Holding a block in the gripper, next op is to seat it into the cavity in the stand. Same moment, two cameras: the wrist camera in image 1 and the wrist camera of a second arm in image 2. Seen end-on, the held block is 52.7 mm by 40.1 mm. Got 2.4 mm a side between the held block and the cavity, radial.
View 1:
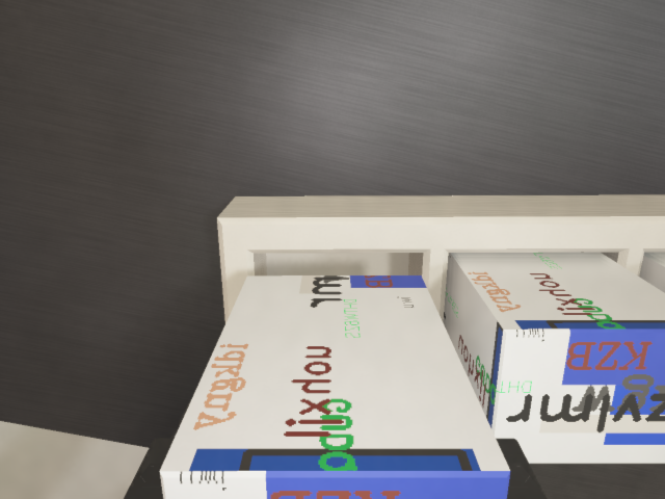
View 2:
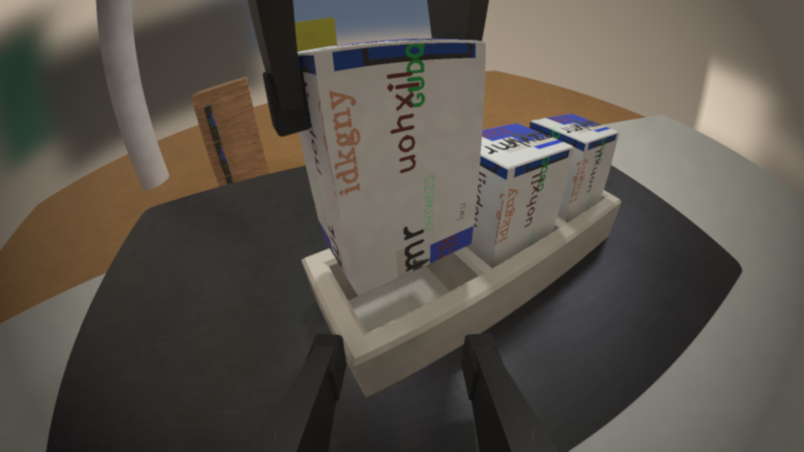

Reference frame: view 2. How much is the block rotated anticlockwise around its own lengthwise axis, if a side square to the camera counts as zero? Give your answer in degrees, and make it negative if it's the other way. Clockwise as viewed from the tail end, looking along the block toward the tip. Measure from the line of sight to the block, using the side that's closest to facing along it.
26
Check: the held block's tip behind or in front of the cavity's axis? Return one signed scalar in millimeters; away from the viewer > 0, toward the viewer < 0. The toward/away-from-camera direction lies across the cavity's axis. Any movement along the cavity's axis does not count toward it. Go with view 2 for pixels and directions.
1
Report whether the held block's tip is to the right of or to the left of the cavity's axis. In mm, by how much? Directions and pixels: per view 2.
Left, 2 mm
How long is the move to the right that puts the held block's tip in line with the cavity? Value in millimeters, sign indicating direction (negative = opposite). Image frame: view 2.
2
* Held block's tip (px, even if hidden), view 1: (334, 333)
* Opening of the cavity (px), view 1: (338, 315)
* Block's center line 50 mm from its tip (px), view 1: (334, 442)
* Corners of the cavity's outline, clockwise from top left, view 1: (252, 255), (424, 254), (417, 371), (259, 371)
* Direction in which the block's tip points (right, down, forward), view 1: [0.00, -0.32, 0.95]
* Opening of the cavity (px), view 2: (401, 268)
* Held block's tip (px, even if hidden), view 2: (394, 242)
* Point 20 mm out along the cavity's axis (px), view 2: (398, 235)
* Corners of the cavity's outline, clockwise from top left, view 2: (327, 263), (425, 224), (479, 272), (366, 330)
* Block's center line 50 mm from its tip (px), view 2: (385, 130)
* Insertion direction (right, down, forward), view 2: [0.05, 0.80, 0.60]
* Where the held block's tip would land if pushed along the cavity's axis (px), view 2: (396, 268)
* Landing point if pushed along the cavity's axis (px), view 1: (334, 311)
